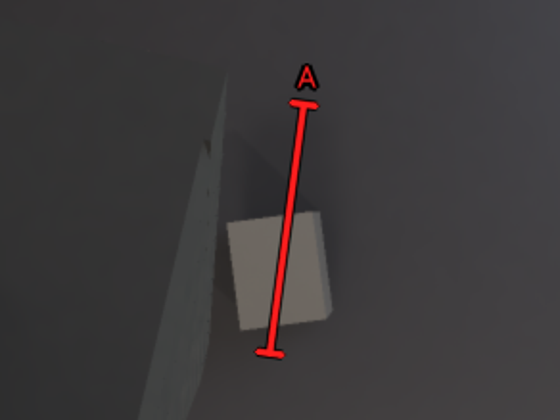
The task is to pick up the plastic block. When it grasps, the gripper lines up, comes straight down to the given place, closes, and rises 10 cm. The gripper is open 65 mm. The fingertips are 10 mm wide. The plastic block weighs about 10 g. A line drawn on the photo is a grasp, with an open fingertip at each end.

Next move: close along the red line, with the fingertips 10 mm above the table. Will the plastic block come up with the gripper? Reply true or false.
true
